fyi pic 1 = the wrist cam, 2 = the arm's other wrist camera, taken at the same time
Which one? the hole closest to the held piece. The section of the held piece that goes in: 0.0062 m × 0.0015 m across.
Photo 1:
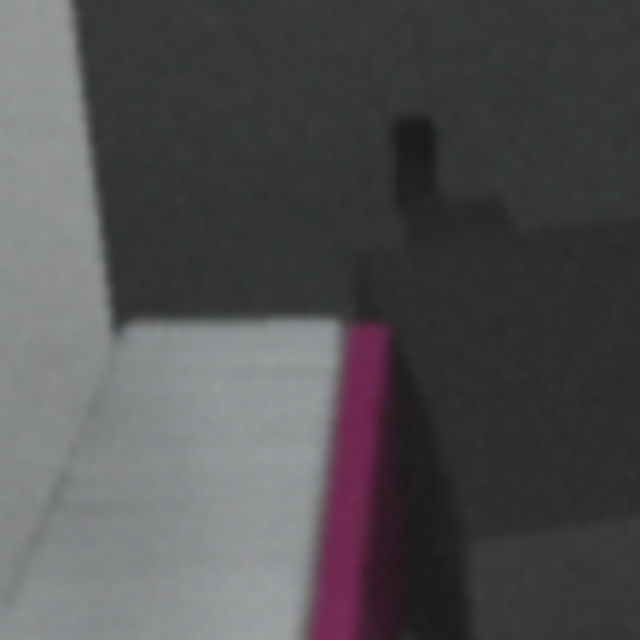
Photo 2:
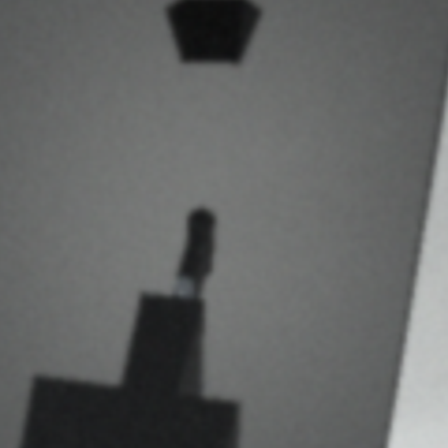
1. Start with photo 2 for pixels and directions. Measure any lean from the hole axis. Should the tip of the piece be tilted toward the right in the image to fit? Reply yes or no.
no
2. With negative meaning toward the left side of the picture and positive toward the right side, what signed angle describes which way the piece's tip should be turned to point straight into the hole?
-8.6°
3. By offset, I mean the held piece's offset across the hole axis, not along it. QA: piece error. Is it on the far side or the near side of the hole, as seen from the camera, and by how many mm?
Near side, 1.5 mm
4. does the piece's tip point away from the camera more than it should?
no
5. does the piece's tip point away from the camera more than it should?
no
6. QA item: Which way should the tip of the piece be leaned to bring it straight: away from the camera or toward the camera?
The tip should be leaned 7.4° away from the camera.
